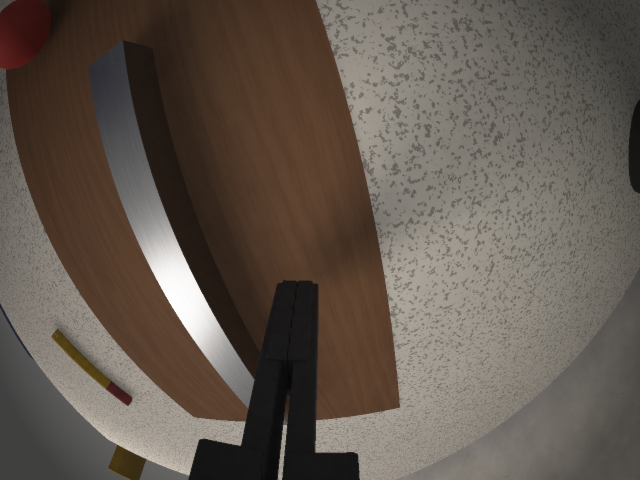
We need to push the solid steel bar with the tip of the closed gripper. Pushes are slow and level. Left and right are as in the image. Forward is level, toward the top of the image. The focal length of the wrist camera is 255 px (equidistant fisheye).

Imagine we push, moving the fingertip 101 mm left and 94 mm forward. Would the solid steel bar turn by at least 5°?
Yes

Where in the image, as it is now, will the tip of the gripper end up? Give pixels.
(92, 129)
